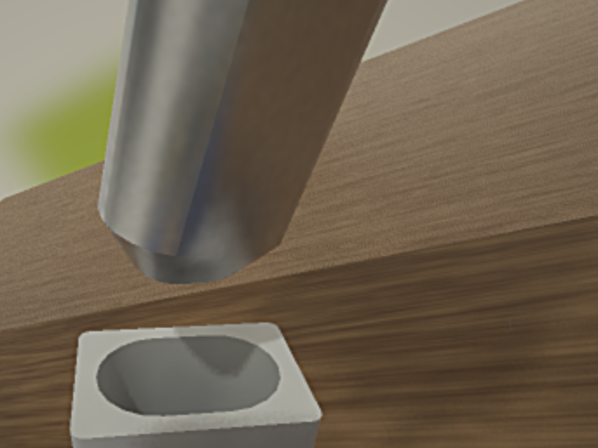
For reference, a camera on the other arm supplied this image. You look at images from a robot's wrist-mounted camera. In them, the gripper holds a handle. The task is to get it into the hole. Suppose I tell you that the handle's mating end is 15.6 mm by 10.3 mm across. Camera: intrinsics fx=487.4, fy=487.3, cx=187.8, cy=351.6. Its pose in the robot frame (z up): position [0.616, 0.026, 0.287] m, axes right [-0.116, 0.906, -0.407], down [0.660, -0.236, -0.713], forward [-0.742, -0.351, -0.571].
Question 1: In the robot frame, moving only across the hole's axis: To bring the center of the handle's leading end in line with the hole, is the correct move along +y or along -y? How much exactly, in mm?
1.1 mm +y
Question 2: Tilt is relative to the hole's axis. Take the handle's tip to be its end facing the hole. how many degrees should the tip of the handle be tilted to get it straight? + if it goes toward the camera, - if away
+7°
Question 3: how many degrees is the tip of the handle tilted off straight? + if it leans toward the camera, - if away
-7°
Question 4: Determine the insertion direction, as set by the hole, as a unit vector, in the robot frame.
[0.11, -0.42, -0.90]
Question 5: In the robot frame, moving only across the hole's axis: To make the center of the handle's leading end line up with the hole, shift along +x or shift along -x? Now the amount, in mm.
2.5 mm +x
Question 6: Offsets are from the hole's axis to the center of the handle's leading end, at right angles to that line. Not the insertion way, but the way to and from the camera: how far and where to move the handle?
2.6 mm closer to the camera
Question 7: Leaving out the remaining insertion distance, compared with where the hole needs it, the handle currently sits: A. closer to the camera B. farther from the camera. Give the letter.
B
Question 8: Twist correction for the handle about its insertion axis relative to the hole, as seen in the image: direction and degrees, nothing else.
clockwise 22°
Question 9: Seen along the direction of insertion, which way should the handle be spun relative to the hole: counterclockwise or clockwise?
It should be spun clockwise.
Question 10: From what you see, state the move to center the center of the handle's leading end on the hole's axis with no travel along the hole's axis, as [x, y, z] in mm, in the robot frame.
[2.5, 1.1, -0.2]
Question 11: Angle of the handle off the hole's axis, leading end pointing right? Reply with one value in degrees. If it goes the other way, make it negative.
-14
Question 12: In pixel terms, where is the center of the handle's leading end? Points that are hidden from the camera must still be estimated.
[182, 260]
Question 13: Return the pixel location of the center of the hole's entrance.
[189, 371]
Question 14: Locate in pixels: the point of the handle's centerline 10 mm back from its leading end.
[217, 142]
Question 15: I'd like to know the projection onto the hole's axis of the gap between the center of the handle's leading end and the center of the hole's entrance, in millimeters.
9.7
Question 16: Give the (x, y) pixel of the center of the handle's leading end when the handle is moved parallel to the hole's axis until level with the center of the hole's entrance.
[181, 354]
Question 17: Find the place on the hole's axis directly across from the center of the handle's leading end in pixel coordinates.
[191, 275]
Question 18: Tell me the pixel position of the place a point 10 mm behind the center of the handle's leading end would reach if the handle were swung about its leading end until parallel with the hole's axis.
[185, 133]
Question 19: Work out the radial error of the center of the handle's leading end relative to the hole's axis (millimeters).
2.7
